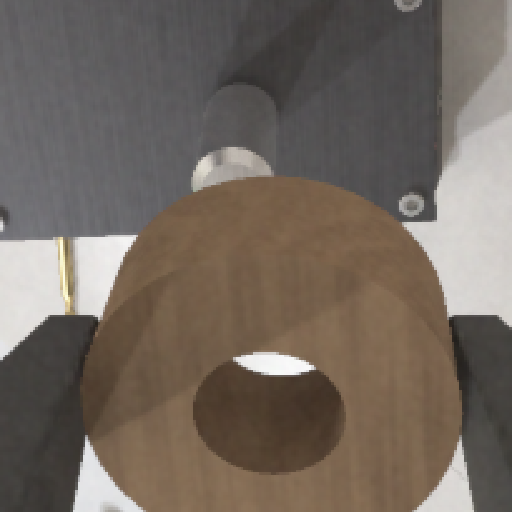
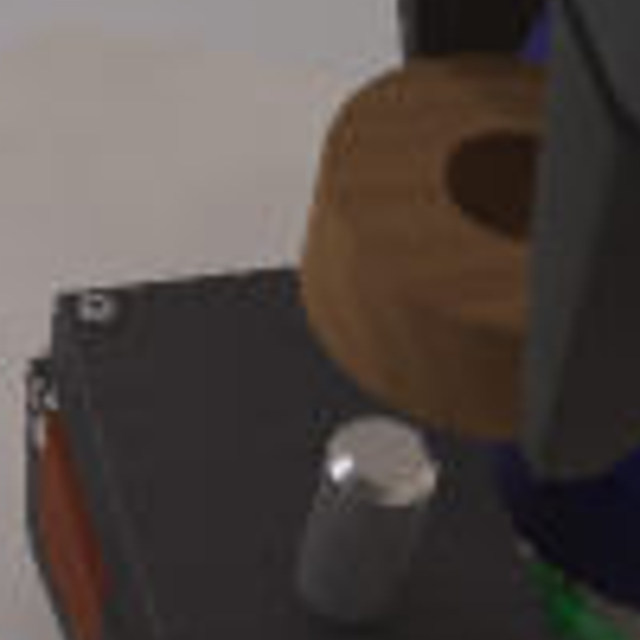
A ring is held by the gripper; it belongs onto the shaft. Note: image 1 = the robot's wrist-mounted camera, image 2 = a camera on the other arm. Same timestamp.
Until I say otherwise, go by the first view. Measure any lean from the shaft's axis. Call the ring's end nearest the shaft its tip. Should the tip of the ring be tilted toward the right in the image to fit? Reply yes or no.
no
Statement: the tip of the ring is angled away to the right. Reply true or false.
true
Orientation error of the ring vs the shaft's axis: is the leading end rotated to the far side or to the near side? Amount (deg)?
0°
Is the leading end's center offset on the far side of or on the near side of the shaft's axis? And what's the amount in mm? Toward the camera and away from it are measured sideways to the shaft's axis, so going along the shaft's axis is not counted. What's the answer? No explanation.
near side, 4 mm
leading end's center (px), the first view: (277, 321)
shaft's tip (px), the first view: (232, 189)
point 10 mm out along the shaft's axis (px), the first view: (229, 219)
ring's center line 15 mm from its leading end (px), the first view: (270, 396)
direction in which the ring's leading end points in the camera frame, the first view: [0.06, -0.37, 0.93]
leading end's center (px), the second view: (491, 296)
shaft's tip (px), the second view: (385, 451)
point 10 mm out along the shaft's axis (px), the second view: (399, 405)
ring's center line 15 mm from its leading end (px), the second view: (518, 206)
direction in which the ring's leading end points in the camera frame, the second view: [-0.13, 0.56, 0.82]
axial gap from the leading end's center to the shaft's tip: 41 mm
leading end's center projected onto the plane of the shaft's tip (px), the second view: (423, 502)
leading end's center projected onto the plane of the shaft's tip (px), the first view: (281, 175)
